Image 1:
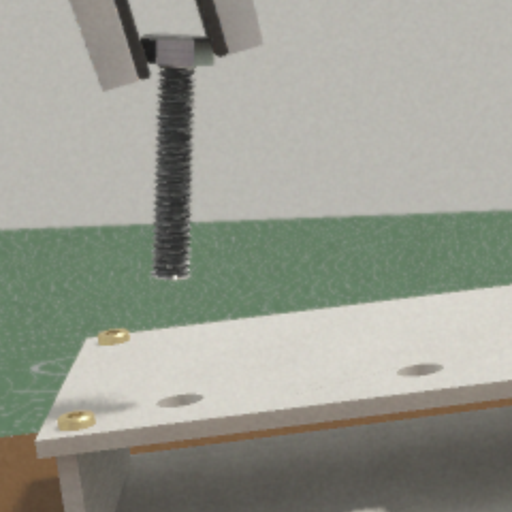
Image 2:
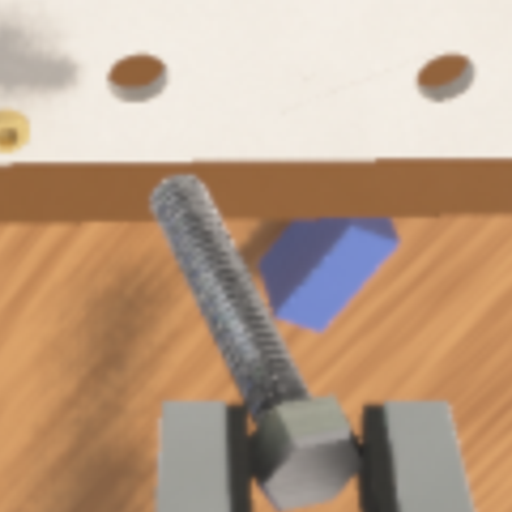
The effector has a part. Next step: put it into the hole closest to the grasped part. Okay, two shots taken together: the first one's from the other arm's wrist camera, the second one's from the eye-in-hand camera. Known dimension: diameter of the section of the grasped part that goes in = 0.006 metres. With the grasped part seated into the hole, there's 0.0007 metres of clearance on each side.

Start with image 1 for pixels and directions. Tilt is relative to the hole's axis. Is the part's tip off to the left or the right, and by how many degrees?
The left, 10°

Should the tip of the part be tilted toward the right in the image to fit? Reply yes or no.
yes

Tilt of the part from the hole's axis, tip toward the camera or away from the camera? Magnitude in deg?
1° toward
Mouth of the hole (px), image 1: [179, 400]
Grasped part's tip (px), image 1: [170, 276]
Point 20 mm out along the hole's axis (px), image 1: [160, 273]
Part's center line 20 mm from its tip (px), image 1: [174, 144]
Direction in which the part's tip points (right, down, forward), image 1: [-0.06, 0.98, 0.17]
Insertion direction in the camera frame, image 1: [0.11, 0.97, 0.21]
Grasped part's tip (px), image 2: [176, 194]
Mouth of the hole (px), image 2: [137, 78]
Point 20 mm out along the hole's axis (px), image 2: [164, 200]
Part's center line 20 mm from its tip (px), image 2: [246, 335]
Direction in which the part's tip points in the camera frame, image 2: [-0.29, -0.54, 0.79]
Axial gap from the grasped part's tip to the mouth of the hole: 19.2 mm
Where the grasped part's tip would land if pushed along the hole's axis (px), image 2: [149, 77]
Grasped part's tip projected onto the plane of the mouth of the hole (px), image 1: [188, 399]

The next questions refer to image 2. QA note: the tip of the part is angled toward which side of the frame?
Left
